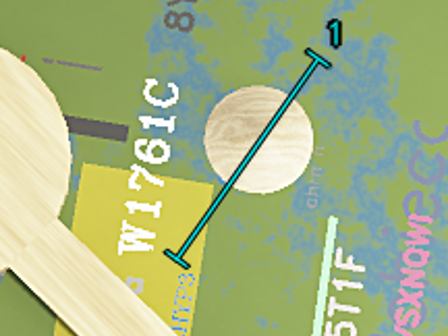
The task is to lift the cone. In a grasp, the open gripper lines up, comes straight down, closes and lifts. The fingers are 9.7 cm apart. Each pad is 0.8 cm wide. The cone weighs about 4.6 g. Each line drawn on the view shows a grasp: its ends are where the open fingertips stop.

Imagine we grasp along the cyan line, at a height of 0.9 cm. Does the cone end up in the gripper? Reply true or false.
false
